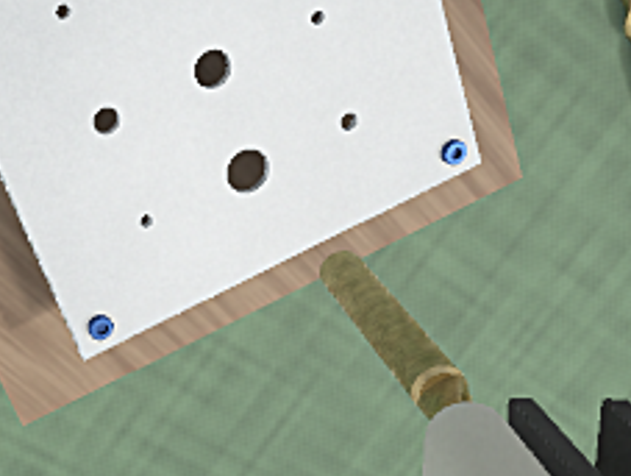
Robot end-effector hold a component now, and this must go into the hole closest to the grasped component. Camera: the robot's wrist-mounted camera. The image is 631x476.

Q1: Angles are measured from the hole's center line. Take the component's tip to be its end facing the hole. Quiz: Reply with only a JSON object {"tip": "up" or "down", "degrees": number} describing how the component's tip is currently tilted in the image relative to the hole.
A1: {"tip": "up", "degrees": 4}
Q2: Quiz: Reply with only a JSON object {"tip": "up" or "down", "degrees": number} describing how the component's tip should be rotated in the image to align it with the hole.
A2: {"tip": "down", "degrees": 4}
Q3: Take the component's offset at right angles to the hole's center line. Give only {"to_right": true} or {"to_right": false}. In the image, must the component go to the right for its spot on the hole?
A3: {"to_right": false}
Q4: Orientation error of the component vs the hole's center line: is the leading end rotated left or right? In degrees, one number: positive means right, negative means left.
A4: +9
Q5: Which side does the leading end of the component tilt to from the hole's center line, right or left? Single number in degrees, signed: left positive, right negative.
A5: -9
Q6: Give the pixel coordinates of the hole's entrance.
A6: (106, 120)
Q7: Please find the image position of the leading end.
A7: (339, 268)
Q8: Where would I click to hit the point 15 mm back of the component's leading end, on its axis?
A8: (392, 332)
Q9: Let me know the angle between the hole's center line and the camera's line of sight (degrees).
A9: 23
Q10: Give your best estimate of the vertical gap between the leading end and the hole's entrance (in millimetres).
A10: 73.9
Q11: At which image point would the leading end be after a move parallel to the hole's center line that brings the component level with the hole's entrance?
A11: (127, 120)
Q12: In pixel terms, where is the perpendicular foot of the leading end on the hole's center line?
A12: (307, 269)
